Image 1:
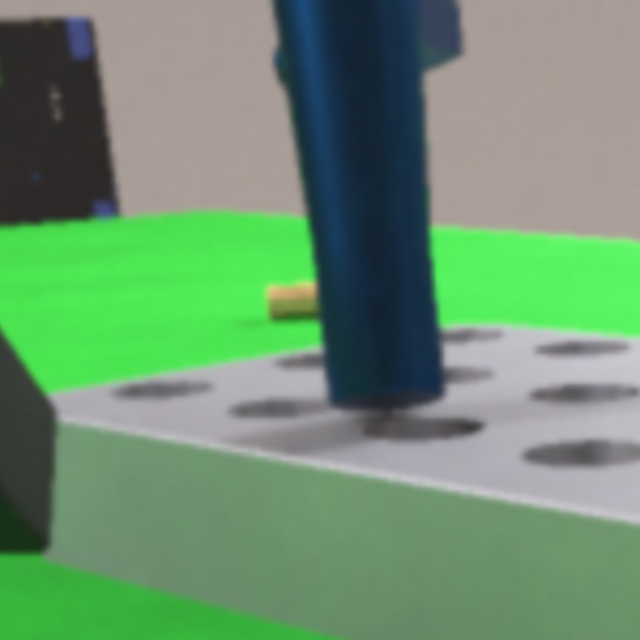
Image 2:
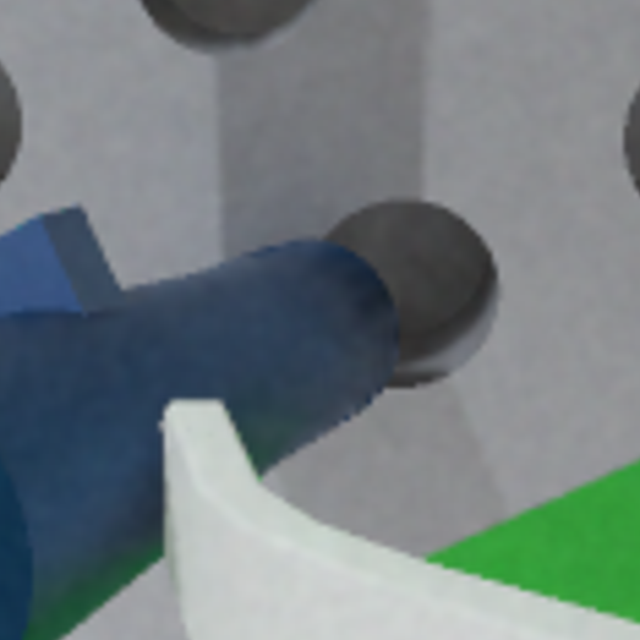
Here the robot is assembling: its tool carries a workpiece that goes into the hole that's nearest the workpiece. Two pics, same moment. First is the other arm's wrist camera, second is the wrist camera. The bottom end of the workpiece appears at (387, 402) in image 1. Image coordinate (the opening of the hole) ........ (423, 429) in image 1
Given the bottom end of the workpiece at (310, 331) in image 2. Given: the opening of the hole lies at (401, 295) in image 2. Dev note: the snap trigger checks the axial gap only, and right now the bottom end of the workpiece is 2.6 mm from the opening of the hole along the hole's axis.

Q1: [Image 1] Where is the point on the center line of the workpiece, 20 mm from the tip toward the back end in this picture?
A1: (372, 247)
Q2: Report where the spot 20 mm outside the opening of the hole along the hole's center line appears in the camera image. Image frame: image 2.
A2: (405, 348)
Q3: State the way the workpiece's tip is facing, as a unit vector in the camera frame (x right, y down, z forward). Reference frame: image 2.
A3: [0.46, -0.24, 0.86]
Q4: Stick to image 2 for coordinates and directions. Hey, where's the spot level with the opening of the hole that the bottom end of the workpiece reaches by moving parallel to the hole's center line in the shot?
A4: (311, 325)
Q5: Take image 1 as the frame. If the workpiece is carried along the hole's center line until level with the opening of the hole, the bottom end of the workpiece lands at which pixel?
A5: (389, 421)
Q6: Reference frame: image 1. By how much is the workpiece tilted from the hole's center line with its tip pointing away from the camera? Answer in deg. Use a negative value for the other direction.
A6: -18
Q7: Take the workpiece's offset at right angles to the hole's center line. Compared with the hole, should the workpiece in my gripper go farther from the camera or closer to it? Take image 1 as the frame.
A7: It should go closer to the camera.
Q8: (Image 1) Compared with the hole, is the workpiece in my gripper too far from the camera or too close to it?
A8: It's too far from the camera.
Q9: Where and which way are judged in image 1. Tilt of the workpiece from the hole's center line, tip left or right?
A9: Right
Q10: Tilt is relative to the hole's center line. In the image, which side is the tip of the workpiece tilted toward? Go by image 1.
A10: Right
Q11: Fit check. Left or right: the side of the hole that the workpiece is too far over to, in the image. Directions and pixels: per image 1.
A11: Left
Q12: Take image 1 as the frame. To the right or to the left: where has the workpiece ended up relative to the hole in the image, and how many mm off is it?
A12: To the left, 5 mm
